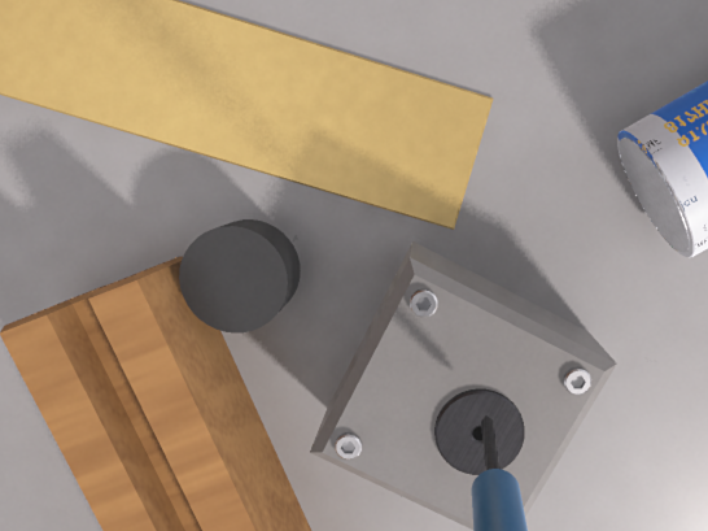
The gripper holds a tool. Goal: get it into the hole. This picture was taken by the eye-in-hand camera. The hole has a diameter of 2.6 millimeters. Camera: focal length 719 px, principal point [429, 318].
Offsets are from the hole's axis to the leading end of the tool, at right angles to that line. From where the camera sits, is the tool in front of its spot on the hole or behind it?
in front

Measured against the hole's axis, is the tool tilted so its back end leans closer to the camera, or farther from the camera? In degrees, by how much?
1° farther

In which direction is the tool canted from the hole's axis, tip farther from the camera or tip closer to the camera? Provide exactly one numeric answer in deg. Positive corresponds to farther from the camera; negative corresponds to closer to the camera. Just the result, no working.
-1

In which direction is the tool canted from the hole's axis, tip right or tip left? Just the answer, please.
Right

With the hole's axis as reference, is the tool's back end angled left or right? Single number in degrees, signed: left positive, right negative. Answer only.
+2
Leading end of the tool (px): [486, 416]
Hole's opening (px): [479, 434]
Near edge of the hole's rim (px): [478, 427]
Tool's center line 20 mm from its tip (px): [493, 471]
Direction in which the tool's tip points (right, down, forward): [0.03, -0.25, 0.97]
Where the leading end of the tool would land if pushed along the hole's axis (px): [484, 405]
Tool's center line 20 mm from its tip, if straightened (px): [497, 467]
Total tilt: 2°
